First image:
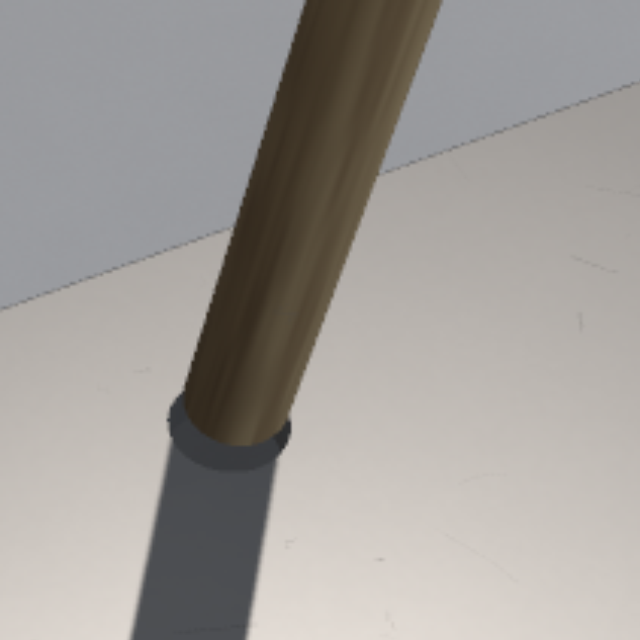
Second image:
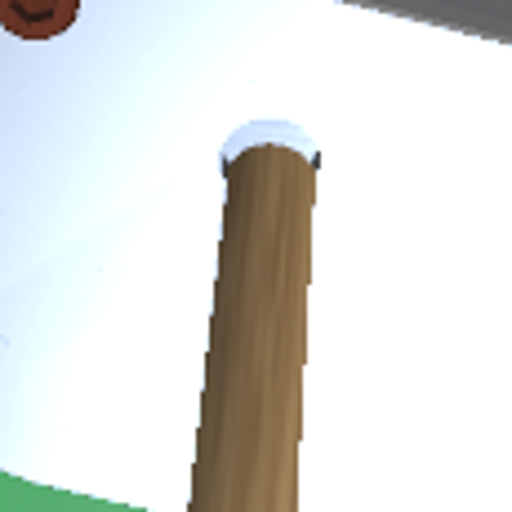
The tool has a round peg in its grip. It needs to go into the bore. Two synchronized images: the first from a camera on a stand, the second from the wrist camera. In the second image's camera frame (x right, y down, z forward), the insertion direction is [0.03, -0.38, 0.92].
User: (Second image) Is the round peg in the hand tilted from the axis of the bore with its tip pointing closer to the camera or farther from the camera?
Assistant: Closer
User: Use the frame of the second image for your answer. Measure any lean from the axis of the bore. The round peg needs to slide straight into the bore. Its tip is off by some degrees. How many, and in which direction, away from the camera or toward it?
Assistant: 7 degrees, toward the camera.
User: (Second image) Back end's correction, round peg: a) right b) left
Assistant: a
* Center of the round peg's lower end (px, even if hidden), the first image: (235, 403)
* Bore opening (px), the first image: (229, 424)
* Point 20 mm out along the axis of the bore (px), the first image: (277, 199)
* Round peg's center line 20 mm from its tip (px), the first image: (299, 214)
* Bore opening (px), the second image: (270, 161)
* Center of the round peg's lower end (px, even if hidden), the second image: (272, 174)
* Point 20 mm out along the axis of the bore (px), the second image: (272, 318)
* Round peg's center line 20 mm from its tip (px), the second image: (255, 367)
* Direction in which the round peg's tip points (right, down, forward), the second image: [0.09, -0.50, 0.86]
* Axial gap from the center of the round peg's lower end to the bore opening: 1.9 mm
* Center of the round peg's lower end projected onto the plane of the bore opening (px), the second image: (271, 161)
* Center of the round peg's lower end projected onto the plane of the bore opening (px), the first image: (231, 423)
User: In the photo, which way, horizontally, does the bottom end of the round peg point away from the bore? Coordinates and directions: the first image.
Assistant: Left
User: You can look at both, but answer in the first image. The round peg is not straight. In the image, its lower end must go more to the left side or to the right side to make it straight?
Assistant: right
